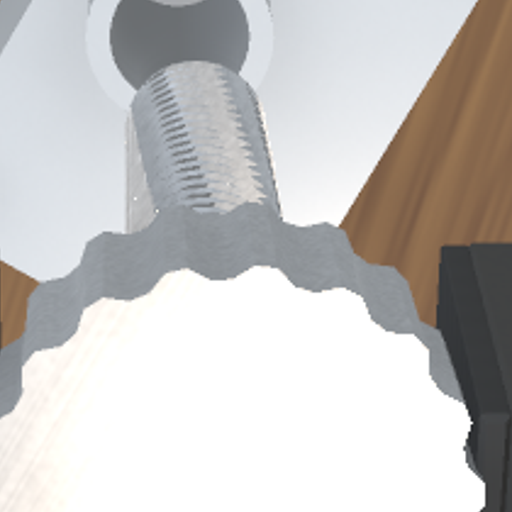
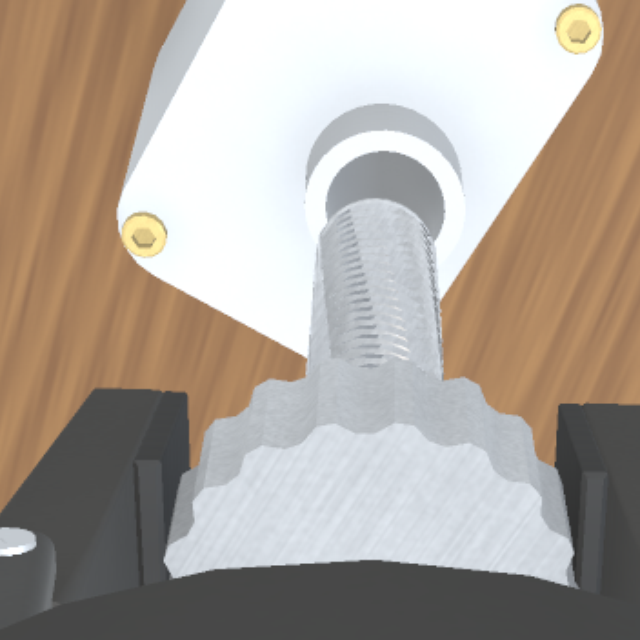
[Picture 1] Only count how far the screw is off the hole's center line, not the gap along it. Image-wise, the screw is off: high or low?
Low
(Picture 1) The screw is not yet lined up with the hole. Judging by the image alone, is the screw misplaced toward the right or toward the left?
Toward the right
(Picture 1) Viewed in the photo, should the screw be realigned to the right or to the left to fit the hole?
Left
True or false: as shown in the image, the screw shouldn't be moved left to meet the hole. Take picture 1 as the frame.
False
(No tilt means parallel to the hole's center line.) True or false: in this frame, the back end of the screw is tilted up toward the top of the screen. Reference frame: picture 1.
False
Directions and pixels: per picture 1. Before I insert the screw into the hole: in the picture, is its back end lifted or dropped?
Dropped
